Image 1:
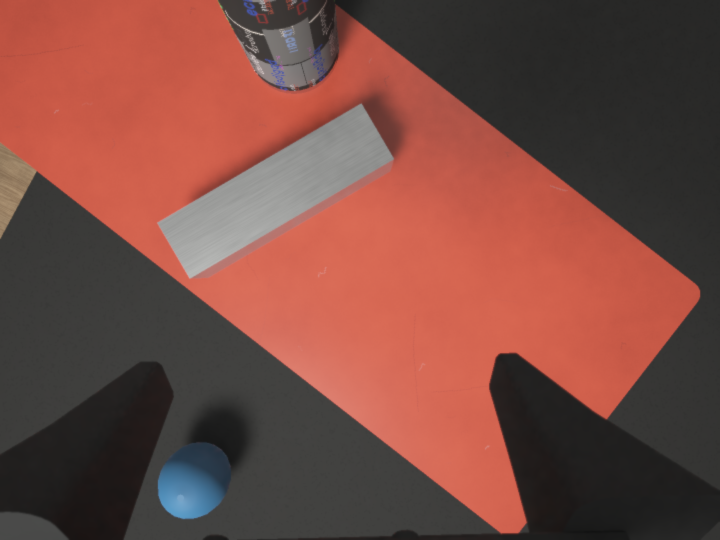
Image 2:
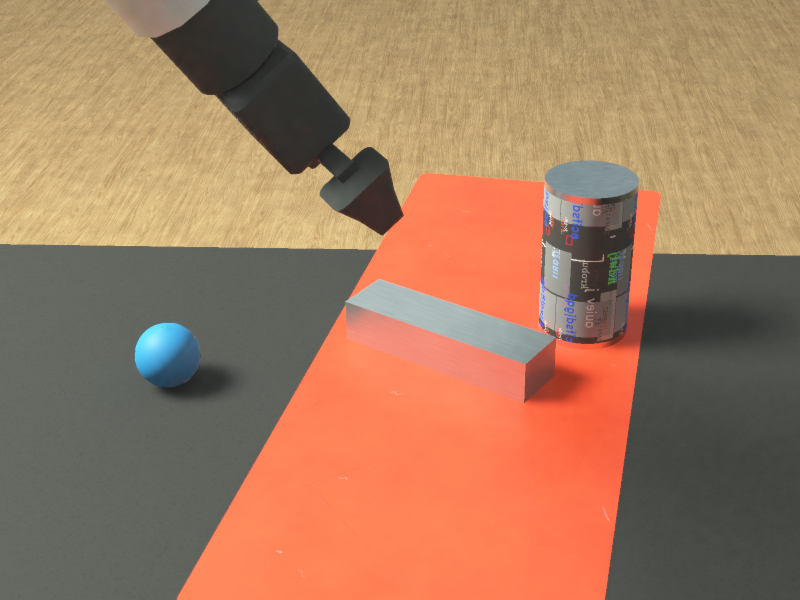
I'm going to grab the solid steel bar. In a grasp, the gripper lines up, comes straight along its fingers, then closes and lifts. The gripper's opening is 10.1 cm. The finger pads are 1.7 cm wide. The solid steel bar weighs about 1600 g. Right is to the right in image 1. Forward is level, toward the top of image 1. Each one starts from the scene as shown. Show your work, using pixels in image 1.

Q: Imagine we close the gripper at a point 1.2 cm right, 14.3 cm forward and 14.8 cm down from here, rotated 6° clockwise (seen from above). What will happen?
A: Open fingertips: (289, 103) and (437, 114)
Their height above the table: 2.1 cm
Way in: clear.
The fingers overlap it by 2.0 cm from their tips.
They meet a corner or a slope.
That's too steep for friction to hold.
Answer: It slips out of the fingers as they lift.

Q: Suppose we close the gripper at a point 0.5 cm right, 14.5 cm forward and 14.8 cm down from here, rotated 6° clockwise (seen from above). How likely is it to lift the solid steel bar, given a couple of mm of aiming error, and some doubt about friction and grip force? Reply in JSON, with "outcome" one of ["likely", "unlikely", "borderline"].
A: Open fingertips: (279, 99) and (427, 111)
Their height above the table: 2.0 cm
Way in: clear.
The fingers overlap it by 2.0 cm from their tips.
They meet a corner or a slope.
That's too steep for friction to hold.
Answer: {"outcome": "unlikely"}

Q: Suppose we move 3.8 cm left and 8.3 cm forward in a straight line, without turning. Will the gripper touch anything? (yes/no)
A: Path of the gripper's tip: (330, 374) to (208, 107)
Height above the table: 16.9 cm to 16.9 cm
Nothing is in the way.
Answer: no

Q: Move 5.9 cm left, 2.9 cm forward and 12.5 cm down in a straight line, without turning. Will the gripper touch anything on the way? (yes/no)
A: Path of the gripper's tip: (330, 374) to (249, 277)
Height above the table: 16.9 cm to 4.3 cm
Nothing is in the way.
Answer: no

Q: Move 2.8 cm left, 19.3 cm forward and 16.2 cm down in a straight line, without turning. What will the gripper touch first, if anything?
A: Path of the gripper's tip: (330, 374) to (307, 46)
Height above the table: 16.9 cm to 0.7 cm
After 23.2 cm, the body of the gripper hits the can at (269, 27).
Answer: The can

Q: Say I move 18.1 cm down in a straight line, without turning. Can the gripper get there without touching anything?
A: Path of the gripper's tip: (330, 374) to (347, 314)
Height above the table: 16.9 cm to -1.2 cm
After 16.6 cm, a finger hits the table at (271, 327).
Answer: No.
